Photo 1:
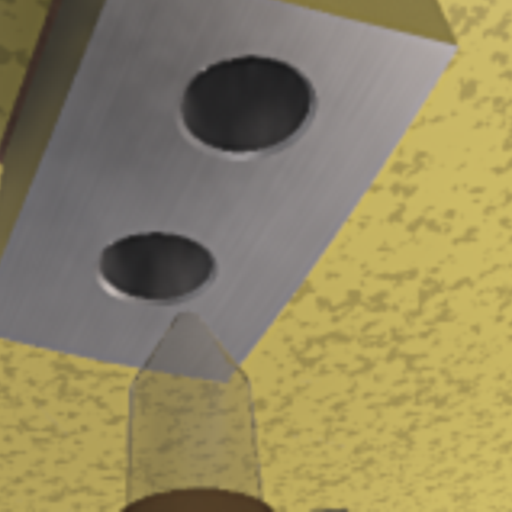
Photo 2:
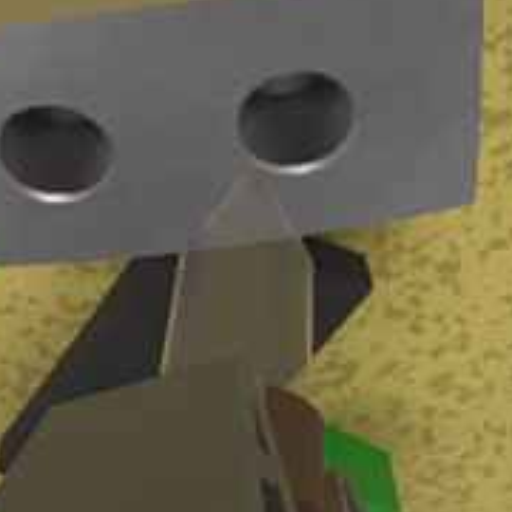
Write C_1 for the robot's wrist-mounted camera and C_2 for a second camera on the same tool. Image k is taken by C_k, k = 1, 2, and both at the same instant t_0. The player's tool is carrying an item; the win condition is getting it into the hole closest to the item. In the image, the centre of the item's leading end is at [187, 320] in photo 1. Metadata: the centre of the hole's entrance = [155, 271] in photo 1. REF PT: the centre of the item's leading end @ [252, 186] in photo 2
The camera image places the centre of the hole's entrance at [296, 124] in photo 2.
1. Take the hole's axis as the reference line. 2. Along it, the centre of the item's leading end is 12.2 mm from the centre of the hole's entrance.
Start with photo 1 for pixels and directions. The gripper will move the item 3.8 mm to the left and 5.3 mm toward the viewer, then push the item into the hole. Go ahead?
No. That move goes the wrong way. Tilt the item's back end 8 degrees away from the viewer, pivoting on its leading end. Shift the item 3.8 mm to the left and 5.3 mm away from the viewer. Then slide it straight in.
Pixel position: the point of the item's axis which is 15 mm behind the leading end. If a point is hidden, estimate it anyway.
[191, 416]
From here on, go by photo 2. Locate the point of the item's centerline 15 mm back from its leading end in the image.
[243, 293]
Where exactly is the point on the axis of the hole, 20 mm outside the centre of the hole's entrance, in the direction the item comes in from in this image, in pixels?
[320, 238]
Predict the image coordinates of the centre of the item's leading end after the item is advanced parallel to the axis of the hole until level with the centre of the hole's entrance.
[244, 121]
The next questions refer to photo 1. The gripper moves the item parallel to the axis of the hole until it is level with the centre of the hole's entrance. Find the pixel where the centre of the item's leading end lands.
[185, 245]
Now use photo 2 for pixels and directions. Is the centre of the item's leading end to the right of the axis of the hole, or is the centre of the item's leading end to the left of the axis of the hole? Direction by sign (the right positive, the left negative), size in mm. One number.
-6.2
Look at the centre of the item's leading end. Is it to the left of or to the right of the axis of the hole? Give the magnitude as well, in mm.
6.2 mm left
